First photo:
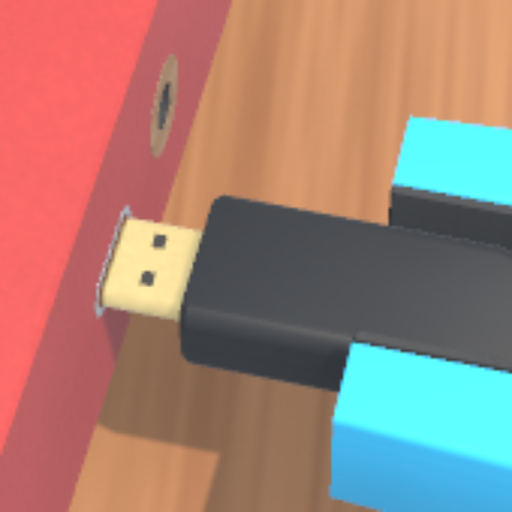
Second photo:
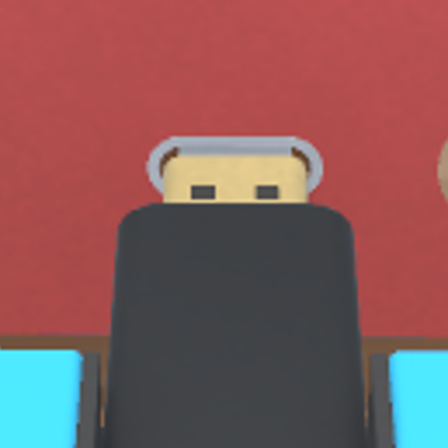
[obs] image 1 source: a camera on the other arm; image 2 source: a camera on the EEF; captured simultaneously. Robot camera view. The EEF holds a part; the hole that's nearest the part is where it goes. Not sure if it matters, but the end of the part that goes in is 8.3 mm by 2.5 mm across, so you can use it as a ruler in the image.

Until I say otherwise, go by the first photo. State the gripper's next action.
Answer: It's lined up and straight, so guide it straight in.
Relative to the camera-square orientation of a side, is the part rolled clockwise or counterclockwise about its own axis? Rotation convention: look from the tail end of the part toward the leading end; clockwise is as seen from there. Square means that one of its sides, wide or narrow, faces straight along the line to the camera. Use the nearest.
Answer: Clockwise
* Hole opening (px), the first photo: (112, 260)
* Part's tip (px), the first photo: (114, 261)
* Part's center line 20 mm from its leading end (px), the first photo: (357, 307)
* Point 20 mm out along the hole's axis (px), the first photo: (355, 307)
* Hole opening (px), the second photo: (235, 168)
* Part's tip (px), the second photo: (235, 170)
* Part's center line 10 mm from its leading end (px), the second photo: (235, 300)
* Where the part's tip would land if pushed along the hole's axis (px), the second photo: (235, 168)
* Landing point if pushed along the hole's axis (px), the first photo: (113, 260)
